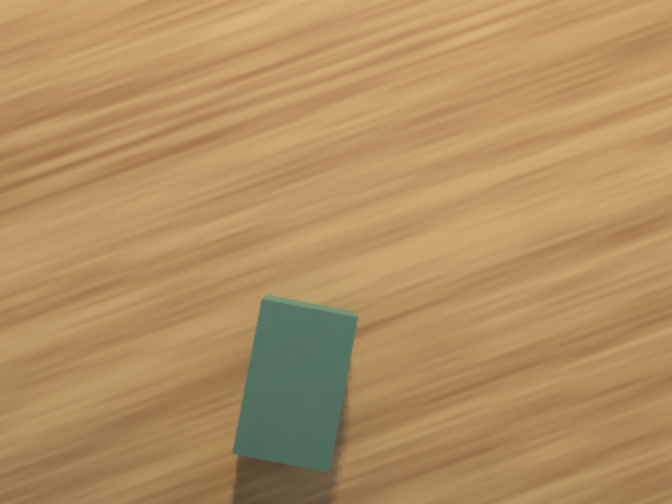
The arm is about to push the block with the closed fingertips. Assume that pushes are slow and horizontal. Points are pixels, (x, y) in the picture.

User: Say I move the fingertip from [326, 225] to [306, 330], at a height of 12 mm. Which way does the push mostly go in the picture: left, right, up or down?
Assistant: down

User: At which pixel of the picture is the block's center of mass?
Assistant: [296, 378]

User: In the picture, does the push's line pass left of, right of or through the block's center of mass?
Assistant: Through it

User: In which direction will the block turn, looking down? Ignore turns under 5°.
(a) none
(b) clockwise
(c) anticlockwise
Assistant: a
